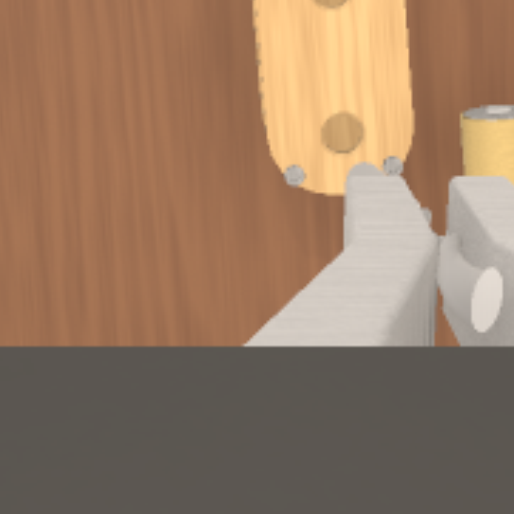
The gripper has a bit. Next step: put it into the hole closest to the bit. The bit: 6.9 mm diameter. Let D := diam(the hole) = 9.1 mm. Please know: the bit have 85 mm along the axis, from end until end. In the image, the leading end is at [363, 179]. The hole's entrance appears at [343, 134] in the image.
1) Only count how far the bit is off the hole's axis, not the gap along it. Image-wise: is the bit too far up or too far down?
Too far down
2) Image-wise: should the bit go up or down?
Up
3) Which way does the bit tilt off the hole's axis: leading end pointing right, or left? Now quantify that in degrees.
0 deg
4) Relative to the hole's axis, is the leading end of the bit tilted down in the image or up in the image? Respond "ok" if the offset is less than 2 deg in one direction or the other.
Down
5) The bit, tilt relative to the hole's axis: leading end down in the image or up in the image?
Down
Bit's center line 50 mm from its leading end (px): [416, 231]
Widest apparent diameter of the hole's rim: 40 px
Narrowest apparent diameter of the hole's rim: 39 px
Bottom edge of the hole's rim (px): [343, 154]
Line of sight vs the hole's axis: 14 deg
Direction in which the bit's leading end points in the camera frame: [0.00, 0.01, 1.00]
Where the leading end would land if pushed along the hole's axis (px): [343, 146]
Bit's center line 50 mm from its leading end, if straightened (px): [418, 269]
